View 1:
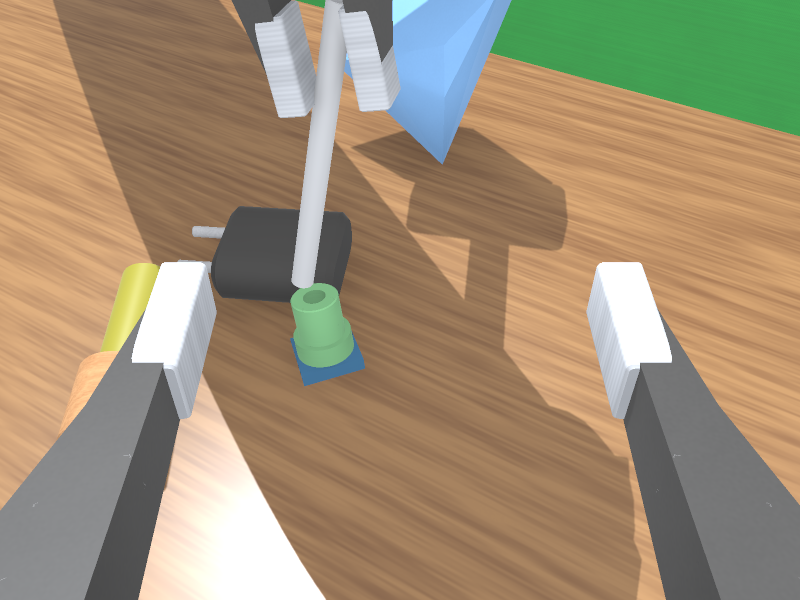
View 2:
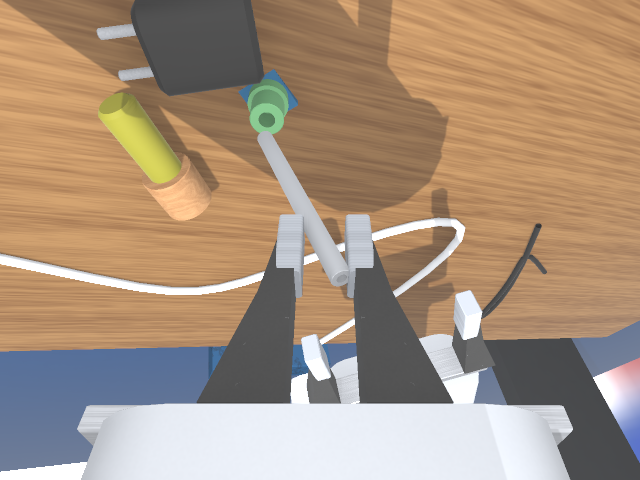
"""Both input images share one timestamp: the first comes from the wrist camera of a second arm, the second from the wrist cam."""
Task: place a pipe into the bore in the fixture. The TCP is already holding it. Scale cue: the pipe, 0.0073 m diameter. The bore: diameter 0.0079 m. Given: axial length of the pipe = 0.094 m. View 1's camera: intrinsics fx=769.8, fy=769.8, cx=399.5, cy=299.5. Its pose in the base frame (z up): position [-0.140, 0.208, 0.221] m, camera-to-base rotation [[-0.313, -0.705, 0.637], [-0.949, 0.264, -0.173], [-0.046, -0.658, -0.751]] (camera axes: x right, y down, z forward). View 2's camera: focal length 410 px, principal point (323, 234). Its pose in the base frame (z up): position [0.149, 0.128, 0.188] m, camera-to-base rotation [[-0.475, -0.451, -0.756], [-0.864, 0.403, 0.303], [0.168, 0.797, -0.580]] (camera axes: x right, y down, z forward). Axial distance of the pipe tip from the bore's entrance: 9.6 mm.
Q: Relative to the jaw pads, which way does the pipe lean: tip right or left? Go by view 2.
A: left
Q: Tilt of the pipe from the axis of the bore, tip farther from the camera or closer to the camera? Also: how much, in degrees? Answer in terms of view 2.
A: farther, 4°
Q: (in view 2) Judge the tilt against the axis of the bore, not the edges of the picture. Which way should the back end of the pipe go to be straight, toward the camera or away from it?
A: Away from the camera, by 4°.
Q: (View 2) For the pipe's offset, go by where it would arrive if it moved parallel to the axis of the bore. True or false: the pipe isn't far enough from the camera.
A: False
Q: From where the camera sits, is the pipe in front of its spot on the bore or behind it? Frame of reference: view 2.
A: behind
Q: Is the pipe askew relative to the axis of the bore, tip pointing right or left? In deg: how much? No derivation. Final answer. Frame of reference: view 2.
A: left, 17°
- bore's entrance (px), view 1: (314, 296)
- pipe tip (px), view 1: (302, 281)
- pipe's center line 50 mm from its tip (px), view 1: (320, 148)
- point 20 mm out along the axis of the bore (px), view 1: (303, 247)
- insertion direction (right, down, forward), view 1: [0.11, 0.79, 0.60]
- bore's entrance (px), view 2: (266, 119)
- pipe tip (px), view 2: (264, 138)
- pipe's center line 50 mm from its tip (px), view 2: (298, 198)
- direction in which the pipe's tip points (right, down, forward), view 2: [-0.36, -0.63, 0.69]
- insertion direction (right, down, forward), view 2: [-0.06, -0.68, 0.73]
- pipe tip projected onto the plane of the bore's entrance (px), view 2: (265, 127)
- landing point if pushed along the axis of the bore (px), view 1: (307, 304)
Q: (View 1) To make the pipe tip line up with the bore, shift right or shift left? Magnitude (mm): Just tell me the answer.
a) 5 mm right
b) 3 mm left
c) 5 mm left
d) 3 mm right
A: d
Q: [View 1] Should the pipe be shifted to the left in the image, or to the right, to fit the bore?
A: It should be shifted to the right.
